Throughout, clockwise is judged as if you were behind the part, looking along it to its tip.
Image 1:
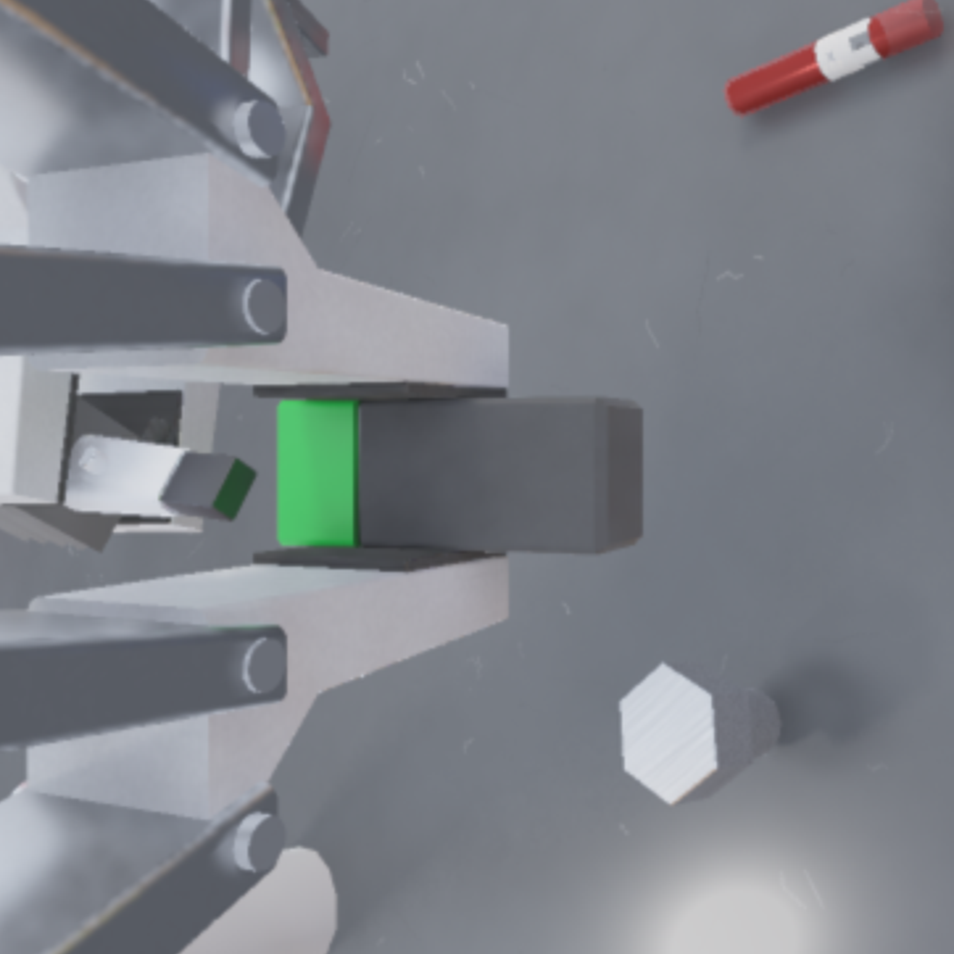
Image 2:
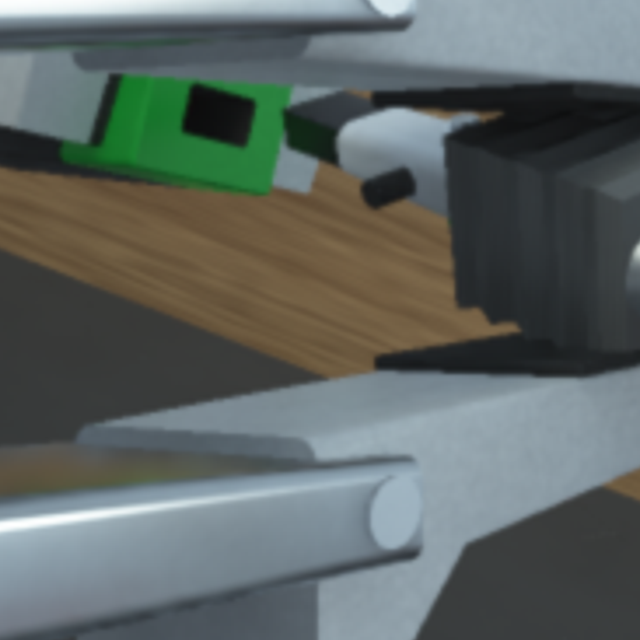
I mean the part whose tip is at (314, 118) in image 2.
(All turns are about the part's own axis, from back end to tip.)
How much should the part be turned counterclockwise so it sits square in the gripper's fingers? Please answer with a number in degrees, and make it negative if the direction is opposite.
-17.7

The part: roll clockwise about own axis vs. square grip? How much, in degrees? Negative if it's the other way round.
-17.7
